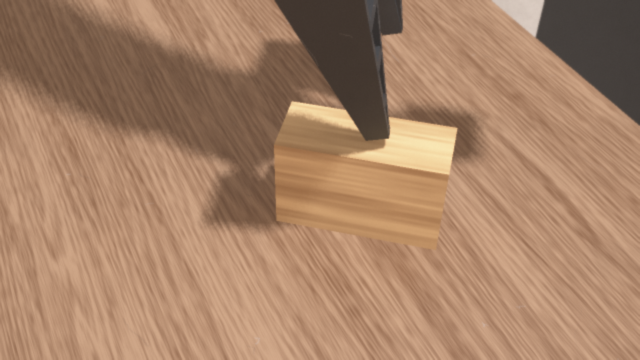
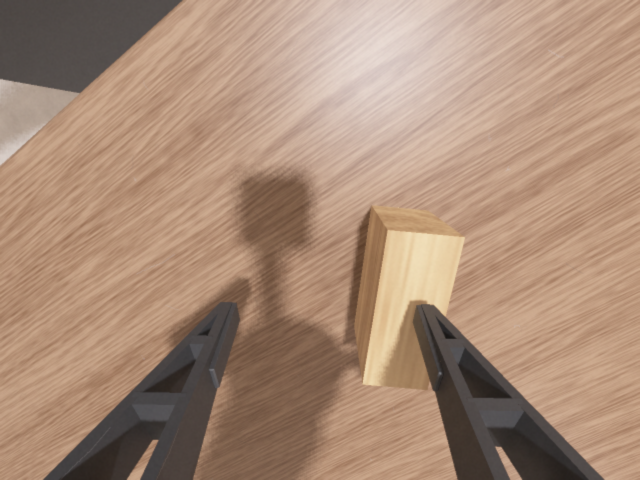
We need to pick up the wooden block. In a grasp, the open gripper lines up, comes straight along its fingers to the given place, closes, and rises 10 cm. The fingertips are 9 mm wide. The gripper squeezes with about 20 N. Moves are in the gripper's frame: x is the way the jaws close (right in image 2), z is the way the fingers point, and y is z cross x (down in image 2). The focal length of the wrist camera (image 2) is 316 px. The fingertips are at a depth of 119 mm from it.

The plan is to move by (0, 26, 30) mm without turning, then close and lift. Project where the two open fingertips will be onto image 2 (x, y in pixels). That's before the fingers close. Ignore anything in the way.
(260, 304) and (393, 306)

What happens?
A finger hits the wooden block on the way in.

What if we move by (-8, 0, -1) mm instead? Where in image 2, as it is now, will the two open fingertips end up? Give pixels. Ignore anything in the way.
(216, 313) and (392, 315)

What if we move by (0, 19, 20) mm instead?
(254, 307) and (396, 309)

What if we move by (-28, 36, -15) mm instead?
(174, 401) and (338, 404)
